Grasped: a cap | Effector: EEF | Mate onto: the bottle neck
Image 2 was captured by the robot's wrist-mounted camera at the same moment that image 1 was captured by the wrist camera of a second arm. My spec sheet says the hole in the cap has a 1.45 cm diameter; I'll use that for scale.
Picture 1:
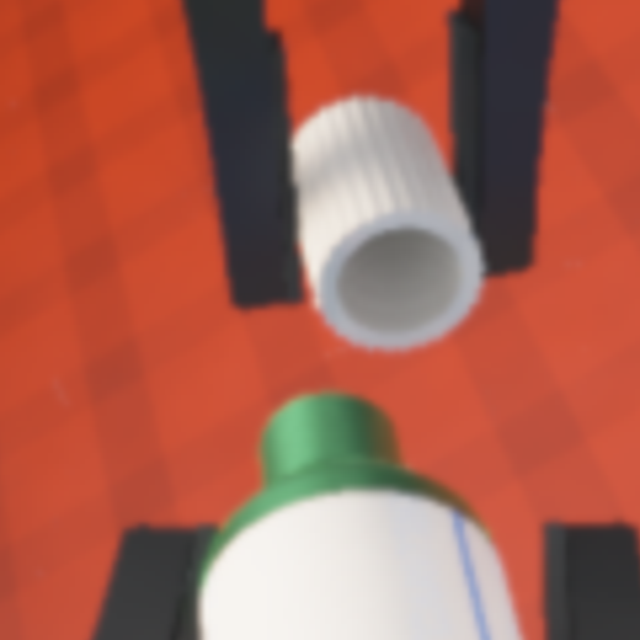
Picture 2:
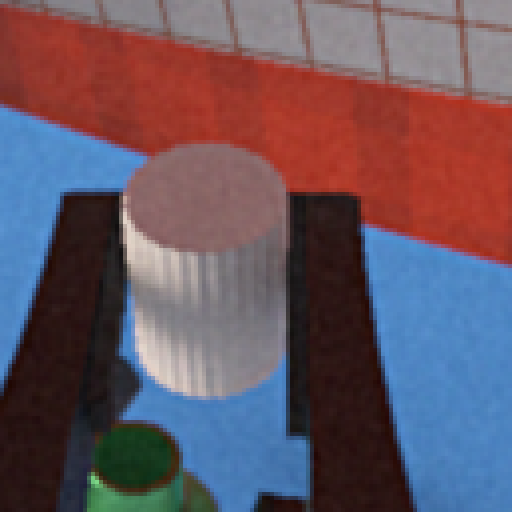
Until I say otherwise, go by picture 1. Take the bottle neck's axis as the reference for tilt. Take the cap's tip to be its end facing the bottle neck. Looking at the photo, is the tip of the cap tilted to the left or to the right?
To the right.
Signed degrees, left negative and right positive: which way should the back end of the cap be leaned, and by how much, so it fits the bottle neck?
+3°
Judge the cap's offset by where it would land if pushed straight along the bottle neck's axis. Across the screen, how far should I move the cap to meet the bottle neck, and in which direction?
10.7 mm to the left
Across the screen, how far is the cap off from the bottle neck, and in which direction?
10.7 mm to the right
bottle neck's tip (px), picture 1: (328, 445)
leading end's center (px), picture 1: (400, 281)
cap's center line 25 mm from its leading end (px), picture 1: (363, 168)
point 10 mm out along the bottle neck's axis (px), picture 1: (319, 384)
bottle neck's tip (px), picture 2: (133, 456)
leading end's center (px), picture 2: (211, 341)
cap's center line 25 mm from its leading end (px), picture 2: (204, 201)
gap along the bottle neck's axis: 26.9 mm
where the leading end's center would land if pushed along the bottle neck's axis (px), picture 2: (208, 460)
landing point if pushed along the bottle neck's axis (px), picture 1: (435, 432)
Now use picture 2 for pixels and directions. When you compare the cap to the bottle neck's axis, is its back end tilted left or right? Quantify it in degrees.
left, 3 deg
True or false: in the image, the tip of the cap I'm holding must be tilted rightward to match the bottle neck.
False
